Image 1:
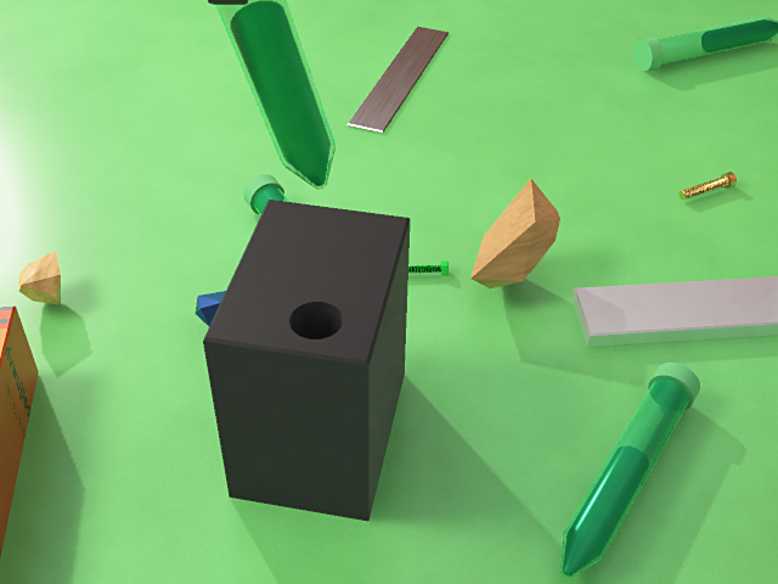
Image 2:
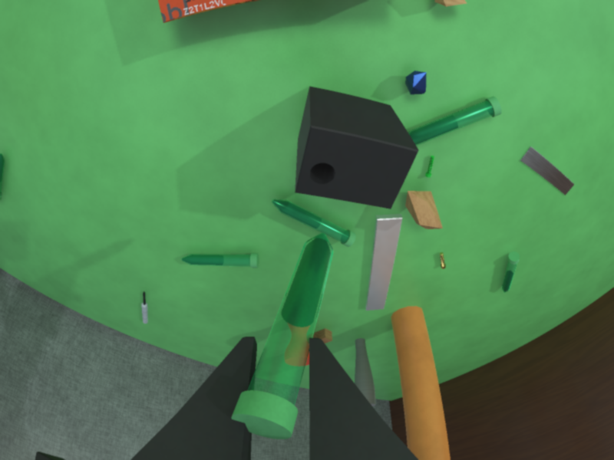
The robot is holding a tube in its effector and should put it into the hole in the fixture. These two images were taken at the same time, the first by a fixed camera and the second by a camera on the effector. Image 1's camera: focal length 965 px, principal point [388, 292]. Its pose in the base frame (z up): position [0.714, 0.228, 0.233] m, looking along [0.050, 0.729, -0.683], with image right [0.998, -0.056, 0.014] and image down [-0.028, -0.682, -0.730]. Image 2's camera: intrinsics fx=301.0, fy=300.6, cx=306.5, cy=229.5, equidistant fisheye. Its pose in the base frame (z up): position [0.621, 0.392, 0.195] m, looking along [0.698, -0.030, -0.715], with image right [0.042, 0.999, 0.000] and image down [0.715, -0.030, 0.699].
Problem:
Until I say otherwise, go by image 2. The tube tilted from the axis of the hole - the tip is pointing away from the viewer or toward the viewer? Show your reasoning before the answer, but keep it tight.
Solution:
If it were straight, the tube would be seen about 46° from end-on
It's seen about 34° from end-on
Its back end leans 46 - 34 = 12° toward the viewer, so its tip points away from the viewer
Final answer: Away

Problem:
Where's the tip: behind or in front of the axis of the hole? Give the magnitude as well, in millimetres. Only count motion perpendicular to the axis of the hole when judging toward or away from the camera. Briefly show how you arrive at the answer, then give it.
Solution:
Image 2: tip at [322, 235], hole at [322, 173]
Image 1: tip at [320, 184], hole at [316, 320]
Let g be the gap along the axis, d the offset away from image 2's camera, and s the offset to the right in image 2
s ≈ -1.7 mm
In image 2 it looks 25.6 mm out along the axis: 0.56 g + 0.83 d + 0.01 s = 25.6
In image 1 it looks 29.1 mm out along the axis: 0.71 g + 0.7 s = 29.1
Solving: g = 42.7 mm, d = 2.1 mm
Final answer: Behind, 2.1 mm

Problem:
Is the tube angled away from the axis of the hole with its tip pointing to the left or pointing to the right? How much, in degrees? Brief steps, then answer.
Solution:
Tip at [322, 235]
50 mm back along its center line: [293, 328]
If it were straight, that would be at [327, 349]
The difference has a component of 31.6 px to the left
At about 3.33 px/mm, that's 31.6 / 3.33 = 9.5 mm
Its back end leans asin(9.5 / 50) = 11° that way, so its tip points to the right
Final answer: Right, 11°

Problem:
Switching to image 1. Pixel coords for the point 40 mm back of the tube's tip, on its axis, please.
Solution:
[265, 41]

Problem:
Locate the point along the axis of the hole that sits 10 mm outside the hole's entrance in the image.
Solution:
[314, 290]

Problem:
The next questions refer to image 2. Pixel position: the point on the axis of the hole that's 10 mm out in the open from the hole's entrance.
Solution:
[323, 184]

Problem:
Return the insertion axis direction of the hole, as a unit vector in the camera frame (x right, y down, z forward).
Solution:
[0.00, -0.70, 0.72]

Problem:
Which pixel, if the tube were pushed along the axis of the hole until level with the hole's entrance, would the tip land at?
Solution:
[319, 177]

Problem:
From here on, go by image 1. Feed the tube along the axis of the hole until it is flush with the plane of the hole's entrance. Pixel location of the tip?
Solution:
[326, 324]
